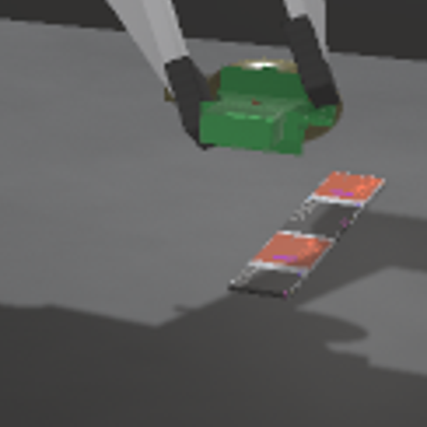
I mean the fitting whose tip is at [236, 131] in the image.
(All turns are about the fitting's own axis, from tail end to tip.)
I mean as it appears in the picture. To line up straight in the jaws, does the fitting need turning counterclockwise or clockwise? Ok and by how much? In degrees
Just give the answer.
25.0° counterclockwise
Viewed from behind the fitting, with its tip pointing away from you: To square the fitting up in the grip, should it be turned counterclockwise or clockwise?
clockwise
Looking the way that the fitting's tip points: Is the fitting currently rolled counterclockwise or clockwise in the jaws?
counterclockwise
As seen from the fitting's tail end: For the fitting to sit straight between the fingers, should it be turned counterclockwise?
no
